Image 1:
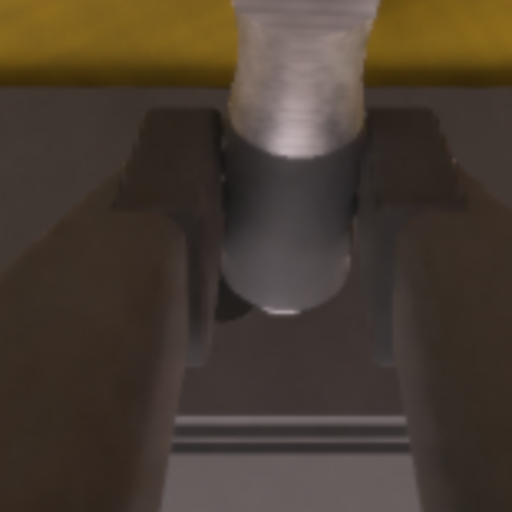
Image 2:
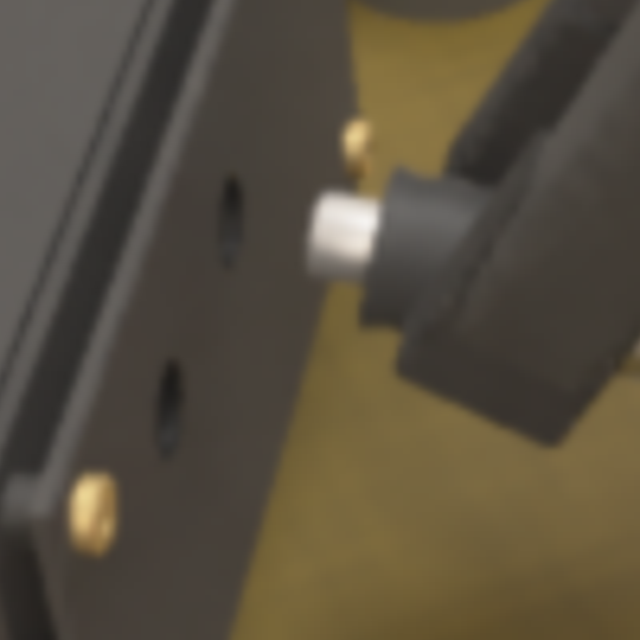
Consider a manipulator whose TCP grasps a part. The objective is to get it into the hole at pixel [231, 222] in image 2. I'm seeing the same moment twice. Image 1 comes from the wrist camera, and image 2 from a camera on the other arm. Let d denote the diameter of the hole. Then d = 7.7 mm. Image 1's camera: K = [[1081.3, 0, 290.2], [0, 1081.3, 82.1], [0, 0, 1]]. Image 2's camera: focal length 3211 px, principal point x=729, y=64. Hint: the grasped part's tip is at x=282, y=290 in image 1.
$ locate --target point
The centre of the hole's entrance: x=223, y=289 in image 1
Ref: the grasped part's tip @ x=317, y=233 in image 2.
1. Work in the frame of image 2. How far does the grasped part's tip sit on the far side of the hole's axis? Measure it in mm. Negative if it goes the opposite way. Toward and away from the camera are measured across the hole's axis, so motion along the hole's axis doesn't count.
-8.5

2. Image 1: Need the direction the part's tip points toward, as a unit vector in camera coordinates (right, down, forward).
[-0.06, 0.77, 0.64]

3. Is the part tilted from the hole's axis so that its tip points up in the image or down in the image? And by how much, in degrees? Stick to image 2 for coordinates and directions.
Up, 10°

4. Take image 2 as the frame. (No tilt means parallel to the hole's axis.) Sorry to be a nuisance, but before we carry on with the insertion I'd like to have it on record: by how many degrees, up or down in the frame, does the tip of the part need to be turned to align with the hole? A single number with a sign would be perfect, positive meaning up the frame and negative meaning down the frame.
-10°

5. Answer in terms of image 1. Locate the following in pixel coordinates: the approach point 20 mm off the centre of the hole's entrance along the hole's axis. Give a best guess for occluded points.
x=214, y=192

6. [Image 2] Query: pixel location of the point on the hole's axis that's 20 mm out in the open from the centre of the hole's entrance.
x=472, y=231

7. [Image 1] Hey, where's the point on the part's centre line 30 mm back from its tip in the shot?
x=299, y=71

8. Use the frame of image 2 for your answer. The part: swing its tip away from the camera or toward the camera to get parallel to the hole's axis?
Away

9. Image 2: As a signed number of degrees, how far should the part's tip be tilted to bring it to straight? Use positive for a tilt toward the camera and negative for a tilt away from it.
-5°

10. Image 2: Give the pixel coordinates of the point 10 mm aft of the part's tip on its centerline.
x=440, y=260

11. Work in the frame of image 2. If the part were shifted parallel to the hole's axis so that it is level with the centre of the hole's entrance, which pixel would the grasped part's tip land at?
x=205, y=229

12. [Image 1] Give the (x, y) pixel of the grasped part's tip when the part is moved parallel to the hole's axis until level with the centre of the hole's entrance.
x=282, y=329

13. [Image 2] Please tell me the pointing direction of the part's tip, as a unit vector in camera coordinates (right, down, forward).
[-0.98, -0.21, 0.02]

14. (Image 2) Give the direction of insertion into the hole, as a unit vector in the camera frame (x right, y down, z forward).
[-1.00, -0.03, 0.09]

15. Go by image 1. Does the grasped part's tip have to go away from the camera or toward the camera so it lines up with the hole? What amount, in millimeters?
Away, 5.6 mm

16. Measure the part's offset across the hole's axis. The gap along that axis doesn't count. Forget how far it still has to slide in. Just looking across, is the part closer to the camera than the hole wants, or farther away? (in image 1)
closer
